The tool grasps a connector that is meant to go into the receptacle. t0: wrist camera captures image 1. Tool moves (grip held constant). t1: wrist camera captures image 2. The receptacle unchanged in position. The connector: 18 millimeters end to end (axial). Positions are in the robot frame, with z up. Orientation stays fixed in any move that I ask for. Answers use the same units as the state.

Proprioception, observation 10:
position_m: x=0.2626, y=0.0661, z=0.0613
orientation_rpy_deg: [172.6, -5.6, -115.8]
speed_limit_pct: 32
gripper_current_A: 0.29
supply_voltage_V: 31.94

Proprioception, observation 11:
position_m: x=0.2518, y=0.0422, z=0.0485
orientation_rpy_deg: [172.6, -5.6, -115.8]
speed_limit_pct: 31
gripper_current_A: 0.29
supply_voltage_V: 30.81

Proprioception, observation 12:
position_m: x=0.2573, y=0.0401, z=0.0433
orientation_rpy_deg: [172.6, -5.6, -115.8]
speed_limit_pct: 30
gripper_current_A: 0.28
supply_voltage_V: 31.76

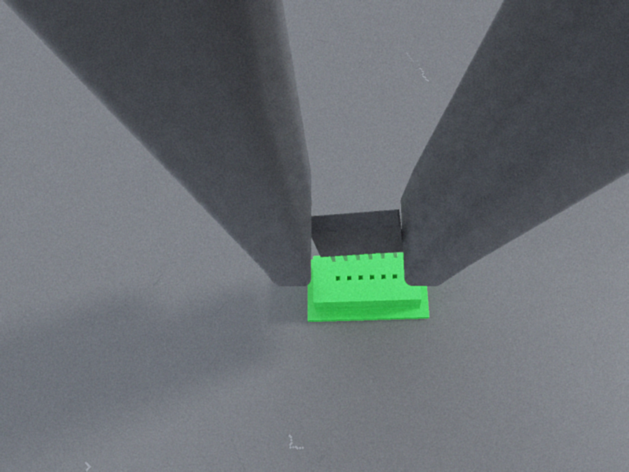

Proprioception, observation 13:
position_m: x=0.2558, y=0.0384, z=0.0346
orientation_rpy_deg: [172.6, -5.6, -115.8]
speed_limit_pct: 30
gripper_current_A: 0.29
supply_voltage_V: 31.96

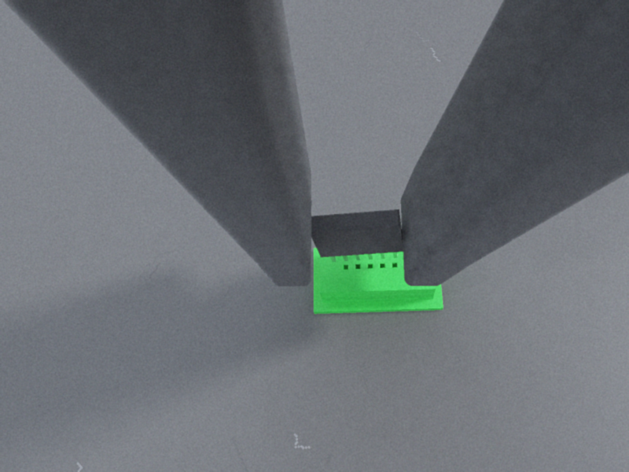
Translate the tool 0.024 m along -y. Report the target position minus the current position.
x=0.0000, y=-0.0240, z=0.0000
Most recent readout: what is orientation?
[172.6, -5.6, -115.8]
